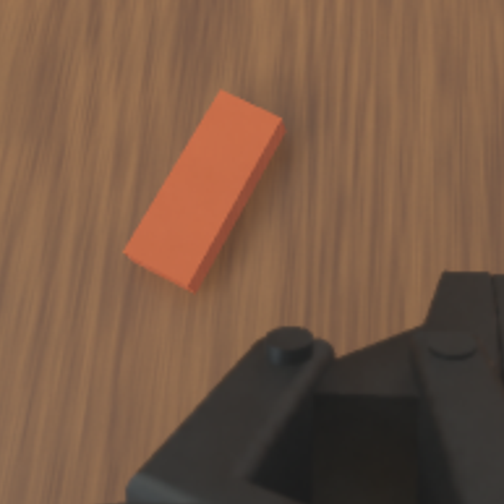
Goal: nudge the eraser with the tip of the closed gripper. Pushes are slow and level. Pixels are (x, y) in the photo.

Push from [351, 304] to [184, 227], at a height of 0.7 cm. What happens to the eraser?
It slides, and turns clockwise by about 35° (seen from above).
